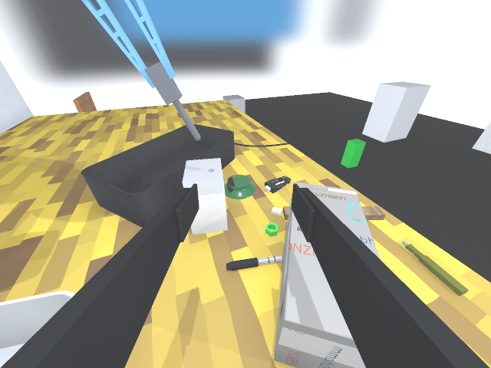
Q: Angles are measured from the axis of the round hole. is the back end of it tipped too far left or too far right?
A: left
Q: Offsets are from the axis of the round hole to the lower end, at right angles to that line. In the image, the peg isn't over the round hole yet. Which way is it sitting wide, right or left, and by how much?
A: Left, 9.2 mm
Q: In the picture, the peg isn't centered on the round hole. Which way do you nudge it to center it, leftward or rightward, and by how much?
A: Rightward, 9.2 mm
